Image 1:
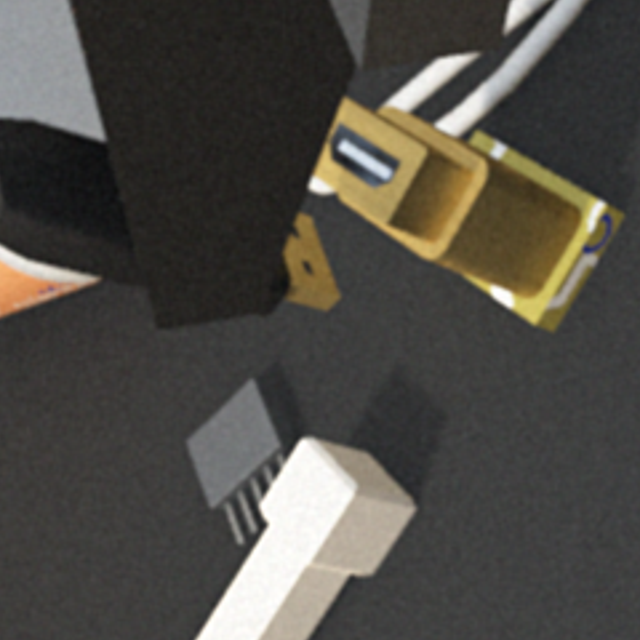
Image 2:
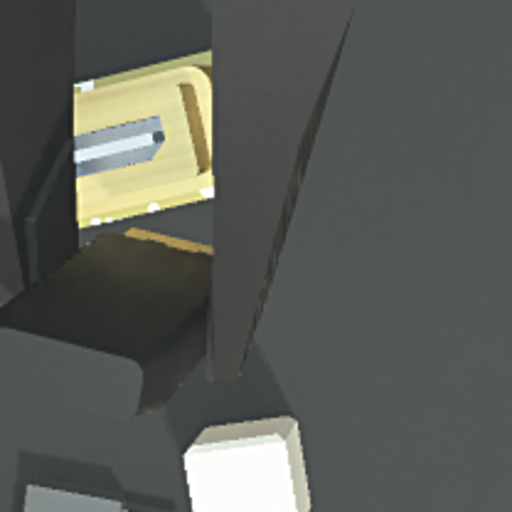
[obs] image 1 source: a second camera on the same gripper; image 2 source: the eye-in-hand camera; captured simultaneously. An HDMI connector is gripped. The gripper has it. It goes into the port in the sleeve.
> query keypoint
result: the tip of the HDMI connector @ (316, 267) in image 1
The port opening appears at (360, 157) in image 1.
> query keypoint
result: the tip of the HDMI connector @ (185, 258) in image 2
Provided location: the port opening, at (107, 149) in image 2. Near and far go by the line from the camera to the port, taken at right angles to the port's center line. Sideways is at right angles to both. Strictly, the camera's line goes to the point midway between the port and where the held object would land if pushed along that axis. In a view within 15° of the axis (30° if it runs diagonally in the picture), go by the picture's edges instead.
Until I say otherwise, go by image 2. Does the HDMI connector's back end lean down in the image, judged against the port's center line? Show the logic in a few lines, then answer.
Tip at (185, 258)
30 mm back along its center line: (118, 322)
If it were straight, that would be at (133, 292)
The difference has a component of 30.8 px down in the image
At about 9.73 px/mm, that's 30.8 / 9.73 = 3.2 mm
Its back end leans asin(3.2 / 30) = 6° that way, so its tip points up in the image
Answer: yes

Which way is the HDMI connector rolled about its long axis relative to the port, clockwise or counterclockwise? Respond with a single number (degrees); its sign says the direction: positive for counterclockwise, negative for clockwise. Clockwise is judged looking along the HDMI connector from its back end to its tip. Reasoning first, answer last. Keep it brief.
Across its tip, its midline runs from (129, 245) to (242, 272)
Matched to the port, that would run from (130, 270) to (241, 246)
So it's rolled about 25° clockwise
Answer: -25

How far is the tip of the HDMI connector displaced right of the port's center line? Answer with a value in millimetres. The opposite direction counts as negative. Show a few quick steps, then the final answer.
Tip at (185, 258), port at (107, 149)
Gap along the axis ≈ 4.2 mm
Pushed straight in, it lands at (191, 254)
Its miss has a component of 84.1 px right
Scale that way ≈ 8.07 px/mm
Offset = 84.1 / 8.07 = 10.4 mm
Answer: +10.4

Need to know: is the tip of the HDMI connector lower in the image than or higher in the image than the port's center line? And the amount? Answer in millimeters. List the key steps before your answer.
Tip at (185, 258), port at (107, 149)
Gap along the axis ≈ 4.2 mm
Pushed straight in, it lands at (191, 254)
Its miss has a component of 104.4 px down in the image
Scale that way ≈ 8.34 px/mm
Offset = 104.4 / 8.34 = 12.5 mm
Answer: 12.5 mm lower

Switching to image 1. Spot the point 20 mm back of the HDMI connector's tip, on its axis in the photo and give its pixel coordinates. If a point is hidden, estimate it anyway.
(192, 233)

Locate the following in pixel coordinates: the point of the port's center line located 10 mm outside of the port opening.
(309, 134)

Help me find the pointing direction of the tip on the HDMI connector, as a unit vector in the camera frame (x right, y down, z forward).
[0.80, 0.17, 0.57]

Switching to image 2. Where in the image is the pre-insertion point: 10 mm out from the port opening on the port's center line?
(88, 153)

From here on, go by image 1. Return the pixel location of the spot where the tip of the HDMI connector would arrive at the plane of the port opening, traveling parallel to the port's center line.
(338, 275)
